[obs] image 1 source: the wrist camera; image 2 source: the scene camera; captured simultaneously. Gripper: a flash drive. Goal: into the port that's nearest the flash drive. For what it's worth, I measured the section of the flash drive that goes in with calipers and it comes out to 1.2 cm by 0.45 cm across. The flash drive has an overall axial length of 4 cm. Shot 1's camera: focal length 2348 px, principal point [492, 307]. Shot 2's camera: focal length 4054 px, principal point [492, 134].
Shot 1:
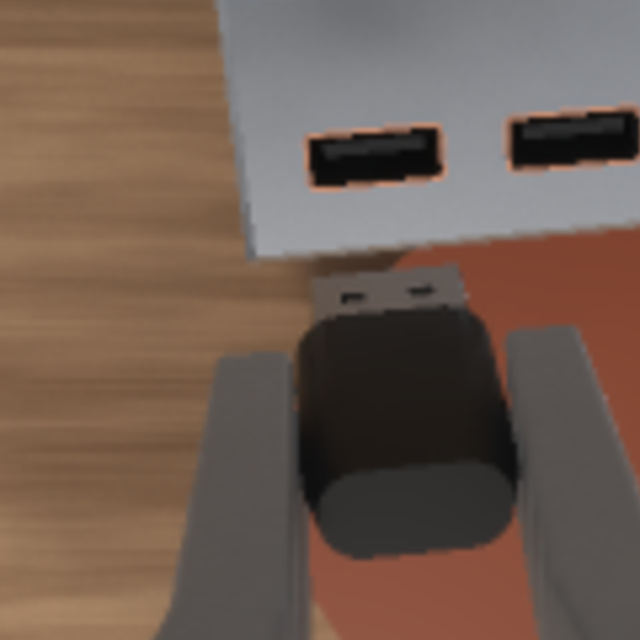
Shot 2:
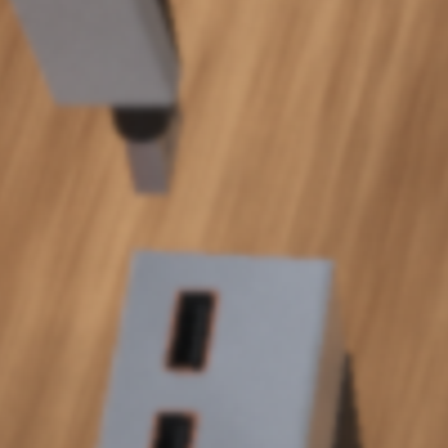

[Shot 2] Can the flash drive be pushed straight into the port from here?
Yes. It's lined up and straight, so guide it straight in.
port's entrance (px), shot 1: [375, 157]
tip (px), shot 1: [386, 296]
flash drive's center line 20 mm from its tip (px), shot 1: [399, 391]
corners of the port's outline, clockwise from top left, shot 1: [307, 138], [438, 126], [442, 176], [312, 188]
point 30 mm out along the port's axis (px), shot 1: [383, 263]
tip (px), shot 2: [158, 156]
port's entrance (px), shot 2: [191, 330]
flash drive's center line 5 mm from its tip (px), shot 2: [154, 131]
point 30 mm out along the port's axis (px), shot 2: [166, 191]
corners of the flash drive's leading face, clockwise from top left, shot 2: [148, 116], [184, 118], [169, 196], [133, 194]
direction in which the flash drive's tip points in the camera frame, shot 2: [0.04, 0.60, 0.80]
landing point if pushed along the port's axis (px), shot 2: [190, 330]
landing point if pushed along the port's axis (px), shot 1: [375, 159]
